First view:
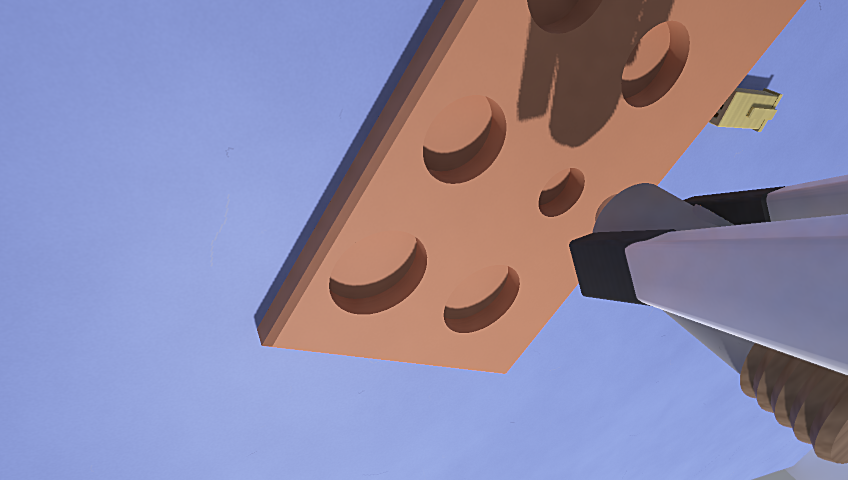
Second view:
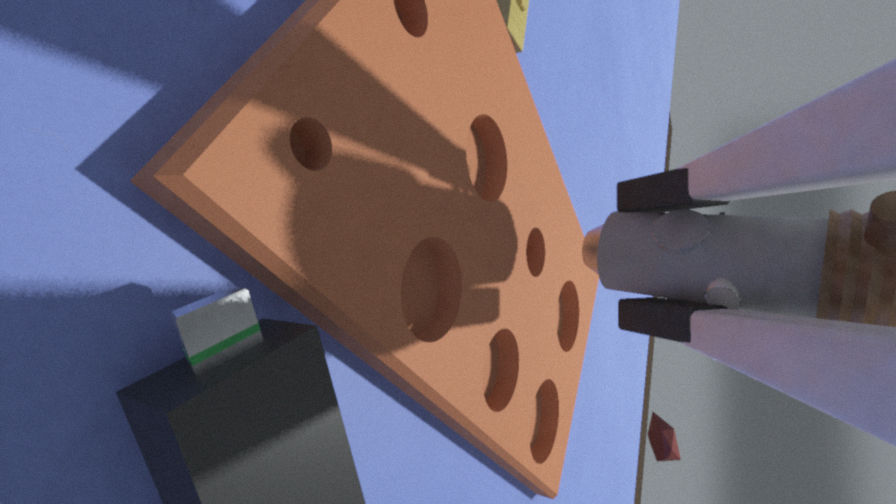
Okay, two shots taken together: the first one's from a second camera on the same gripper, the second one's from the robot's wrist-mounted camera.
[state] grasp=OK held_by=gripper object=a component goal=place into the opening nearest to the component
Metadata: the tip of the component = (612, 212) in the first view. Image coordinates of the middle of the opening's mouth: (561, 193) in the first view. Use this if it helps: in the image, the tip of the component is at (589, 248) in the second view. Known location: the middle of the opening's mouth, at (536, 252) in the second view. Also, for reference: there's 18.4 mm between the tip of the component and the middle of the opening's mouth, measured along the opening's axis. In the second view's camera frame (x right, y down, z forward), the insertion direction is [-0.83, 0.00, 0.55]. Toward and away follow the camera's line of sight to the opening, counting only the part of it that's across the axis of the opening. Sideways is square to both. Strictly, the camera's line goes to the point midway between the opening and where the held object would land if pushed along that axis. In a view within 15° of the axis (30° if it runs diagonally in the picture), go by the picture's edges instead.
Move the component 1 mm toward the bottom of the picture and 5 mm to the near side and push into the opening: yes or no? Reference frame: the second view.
No. That move goes the wrong way. Tilt the component's rear end 5° toward the top of the picture and 7° to the far side, pivoting on its tip. Shift the component 1 mm toward the bottom of the picture and 5 mm to the far side. Then push it straight in.
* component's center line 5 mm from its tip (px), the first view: (625, 221)
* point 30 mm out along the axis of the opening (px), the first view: (637, 252)
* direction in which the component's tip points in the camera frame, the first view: [-0.34, -0.48, 0.81]
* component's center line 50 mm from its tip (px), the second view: (809, 268)
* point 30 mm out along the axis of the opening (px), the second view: (634, 252)
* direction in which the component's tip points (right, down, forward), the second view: [-0.76, -0.09, 0.65]
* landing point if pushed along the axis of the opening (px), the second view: (530, 248)
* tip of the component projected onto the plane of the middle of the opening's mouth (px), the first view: (567, 178)

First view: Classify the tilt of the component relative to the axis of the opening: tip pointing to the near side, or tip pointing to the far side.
far side

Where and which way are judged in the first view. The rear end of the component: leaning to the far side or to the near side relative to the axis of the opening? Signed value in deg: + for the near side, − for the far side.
9
